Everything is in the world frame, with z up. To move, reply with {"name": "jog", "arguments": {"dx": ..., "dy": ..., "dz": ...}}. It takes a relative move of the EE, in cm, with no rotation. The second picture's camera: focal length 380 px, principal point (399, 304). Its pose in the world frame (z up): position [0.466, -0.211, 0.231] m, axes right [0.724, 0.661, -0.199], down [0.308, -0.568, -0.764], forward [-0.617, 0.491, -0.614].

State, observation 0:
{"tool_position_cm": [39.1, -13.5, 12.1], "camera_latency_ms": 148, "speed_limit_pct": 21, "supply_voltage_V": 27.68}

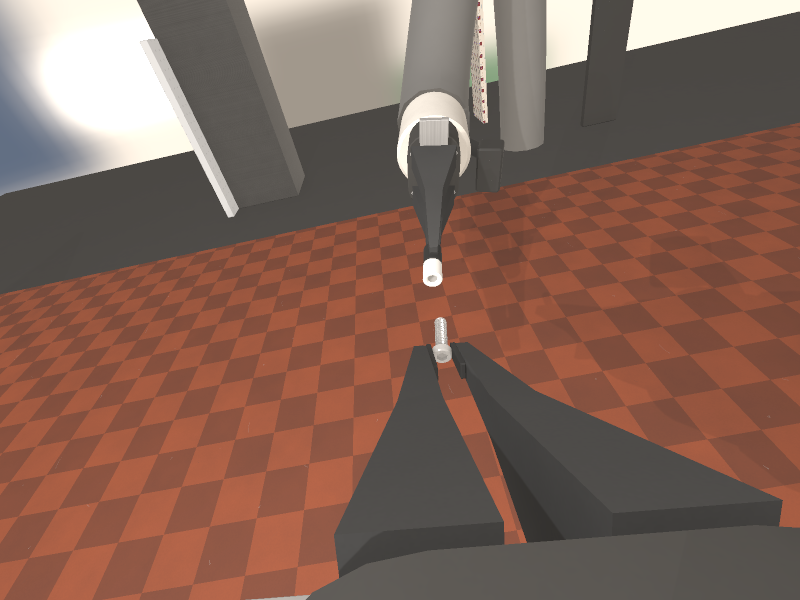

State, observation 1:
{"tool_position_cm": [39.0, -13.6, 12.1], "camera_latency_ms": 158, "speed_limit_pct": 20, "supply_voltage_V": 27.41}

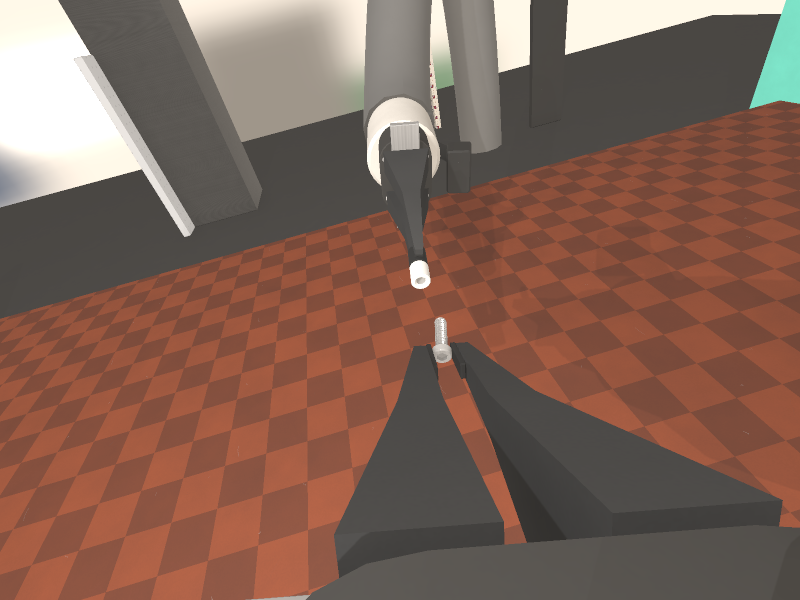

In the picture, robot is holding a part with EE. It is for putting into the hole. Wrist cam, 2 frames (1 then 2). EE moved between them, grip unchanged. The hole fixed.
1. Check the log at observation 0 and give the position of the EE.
[39.1, -13.5, 12.1]

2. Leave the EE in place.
{"name": "jog", "arguments": {"dx": 0.0, "dy": 0.0, "dz": 0.0}}

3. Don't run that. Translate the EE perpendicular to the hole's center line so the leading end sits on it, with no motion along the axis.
{"name": "jog", "arguments": {"dx": -0.7, "dy": -0.3, "dz": -2.6}}
